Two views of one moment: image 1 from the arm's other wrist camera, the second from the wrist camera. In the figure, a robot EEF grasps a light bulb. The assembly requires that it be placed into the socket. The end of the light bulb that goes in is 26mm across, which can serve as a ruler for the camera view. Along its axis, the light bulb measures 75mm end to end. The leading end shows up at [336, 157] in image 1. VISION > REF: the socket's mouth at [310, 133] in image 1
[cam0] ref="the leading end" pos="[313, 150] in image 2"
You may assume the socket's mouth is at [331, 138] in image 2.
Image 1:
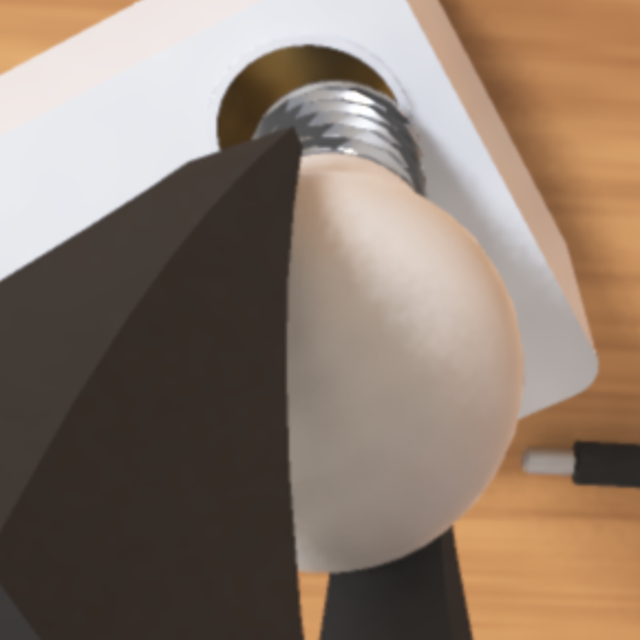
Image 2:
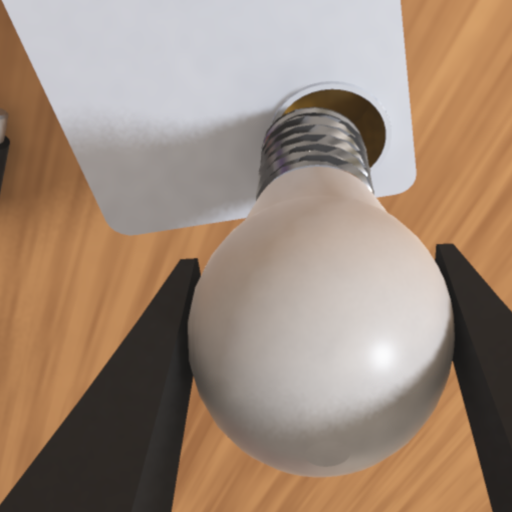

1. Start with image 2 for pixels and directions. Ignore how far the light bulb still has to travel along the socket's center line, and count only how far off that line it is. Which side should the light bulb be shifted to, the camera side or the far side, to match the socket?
The camera side, 2.2 mm.
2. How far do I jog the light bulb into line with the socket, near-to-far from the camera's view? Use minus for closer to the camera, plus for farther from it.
-2.2 mm
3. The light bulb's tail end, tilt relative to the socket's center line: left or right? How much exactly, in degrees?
0°
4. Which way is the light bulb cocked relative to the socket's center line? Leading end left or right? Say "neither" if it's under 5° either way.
neither
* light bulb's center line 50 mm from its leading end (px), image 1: [326, 349]
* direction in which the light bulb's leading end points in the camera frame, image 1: [-0.04, -0.50, 0.87]
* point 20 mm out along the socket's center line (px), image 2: [336, 187]
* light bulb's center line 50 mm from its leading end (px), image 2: [320, 307]
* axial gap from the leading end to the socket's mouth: 1.1 mm
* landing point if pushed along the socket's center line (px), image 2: [313, 147]
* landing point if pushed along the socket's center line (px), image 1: [336, 154]
